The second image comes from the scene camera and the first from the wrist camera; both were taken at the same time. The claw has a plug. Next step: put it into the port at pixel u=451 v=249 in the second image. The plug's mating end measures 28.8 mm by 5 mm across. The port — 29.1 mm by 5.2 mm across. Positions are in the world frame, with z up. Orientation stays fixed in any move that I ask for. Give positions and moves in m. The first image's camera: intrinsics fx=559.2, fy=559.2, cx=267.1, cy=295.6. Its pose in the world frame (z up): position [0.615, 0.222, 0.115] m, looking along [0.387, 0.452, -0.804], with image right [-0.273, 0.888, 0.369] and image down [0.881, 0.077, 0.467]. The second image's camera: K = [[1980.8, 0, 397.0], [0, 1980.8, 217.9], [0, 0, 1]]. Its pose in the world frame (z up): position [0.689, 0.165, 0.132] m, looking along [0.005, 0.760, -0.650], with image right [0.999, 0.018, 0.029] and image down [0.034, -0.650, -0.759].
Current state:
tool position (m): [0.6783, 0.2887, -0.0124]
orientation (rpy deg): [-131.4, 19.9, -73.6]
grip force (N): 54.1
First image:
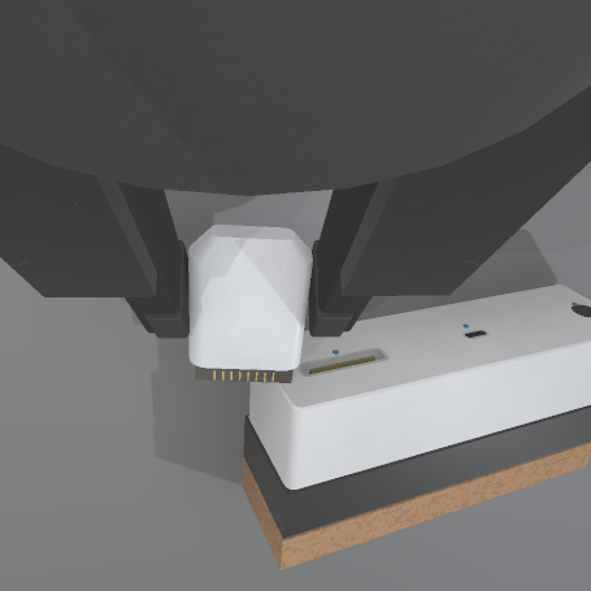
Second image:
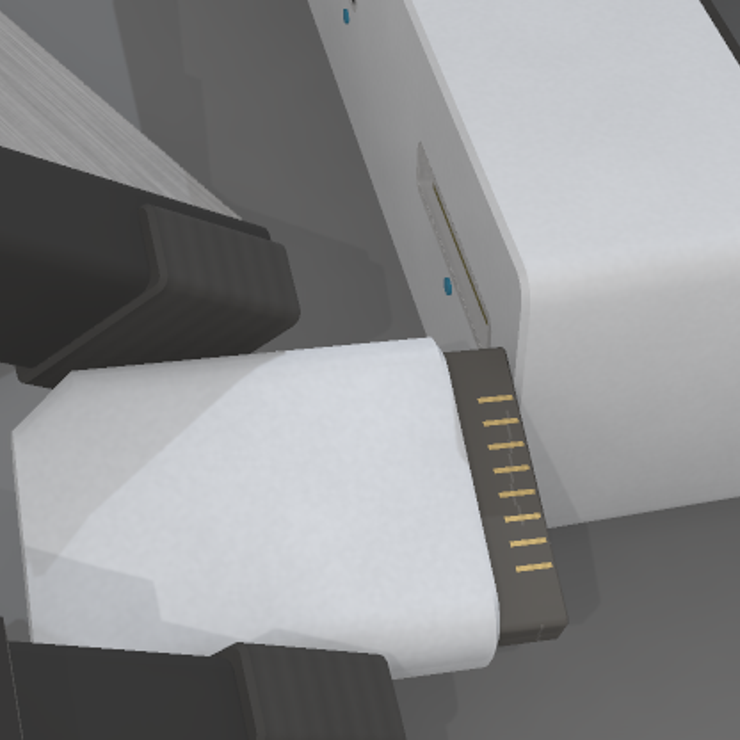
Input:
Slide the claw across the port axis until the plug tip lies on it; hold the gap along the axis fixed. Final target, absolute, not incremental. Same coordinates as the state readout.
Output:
[0.6701, 0.3208, -0.0104]

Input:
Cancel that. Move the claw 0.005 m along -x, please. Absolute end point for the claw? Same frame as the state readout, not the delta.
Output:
[0.6733, 0.2887, -0.0124]
